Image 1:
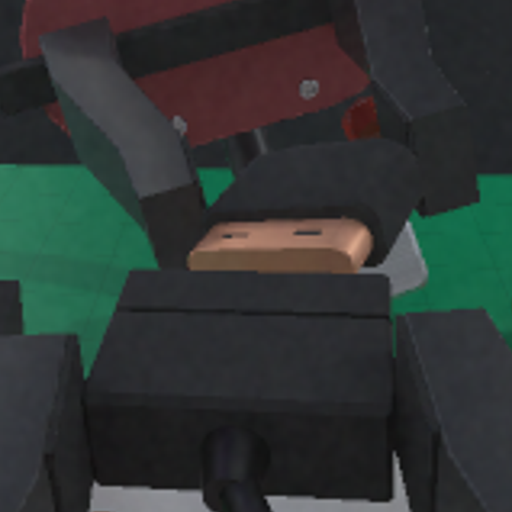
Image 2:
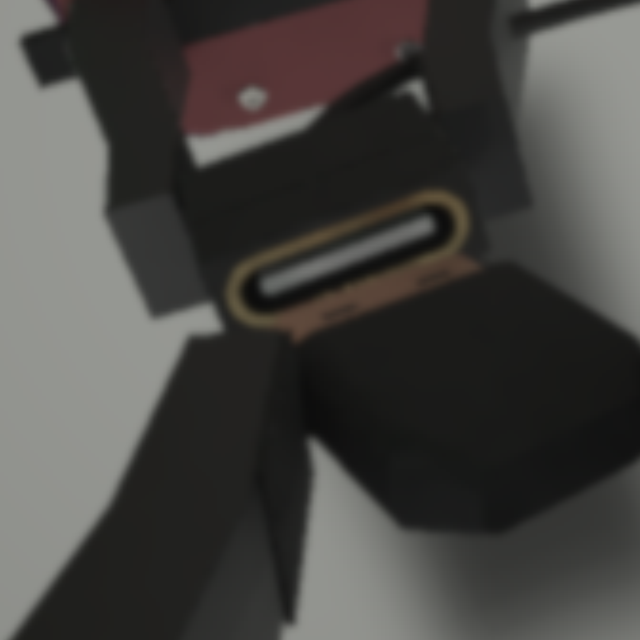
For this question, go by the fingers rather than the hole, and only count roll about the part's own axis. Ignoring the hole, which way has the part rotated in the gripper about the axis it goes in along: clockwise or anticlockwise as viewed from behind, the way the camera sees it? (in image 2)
clockwise
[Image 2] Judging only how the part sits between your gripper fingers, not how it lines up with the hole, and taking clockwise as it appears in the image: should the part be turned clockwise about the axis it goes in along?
No
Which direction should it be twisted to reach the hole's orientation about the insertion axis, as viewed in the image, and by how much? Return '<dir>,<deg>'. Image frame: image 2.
counterclockwise,14
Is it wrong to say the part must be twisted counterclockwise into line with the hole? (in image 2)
No
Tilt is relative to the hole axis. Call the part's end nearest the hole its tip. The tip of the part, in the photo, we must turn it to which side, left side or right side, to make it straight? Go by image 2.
right
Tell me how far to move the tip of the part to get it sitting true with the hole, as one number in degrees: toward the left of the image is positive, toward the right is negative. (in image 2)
-18°
